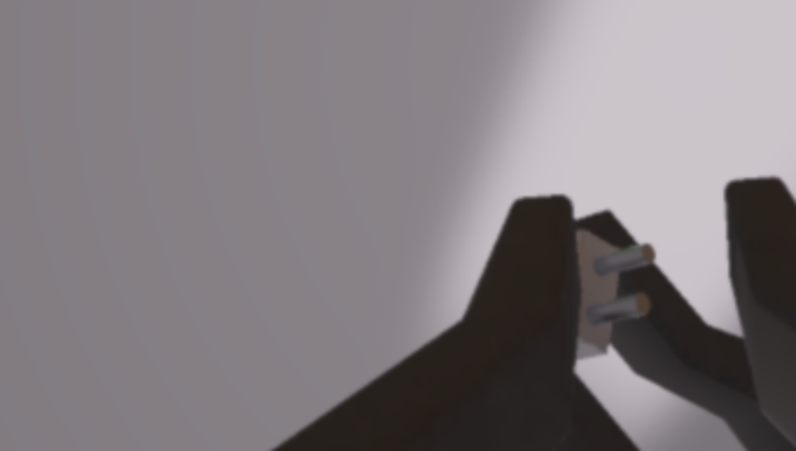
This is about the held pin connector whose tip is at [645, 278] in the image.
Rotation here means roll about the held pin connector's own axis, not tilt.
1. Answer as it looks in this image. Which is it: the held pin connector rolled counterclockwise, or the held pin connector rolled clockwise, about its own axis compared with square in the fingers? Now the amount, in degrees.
24 degrees counterclockwise
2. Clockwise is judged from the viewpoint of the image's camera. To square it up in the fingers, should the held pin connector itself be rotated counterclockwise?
no
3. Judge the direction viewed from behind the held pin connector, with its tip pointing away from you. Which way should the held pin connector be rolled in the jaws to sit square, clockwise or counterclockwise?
counterclockwise
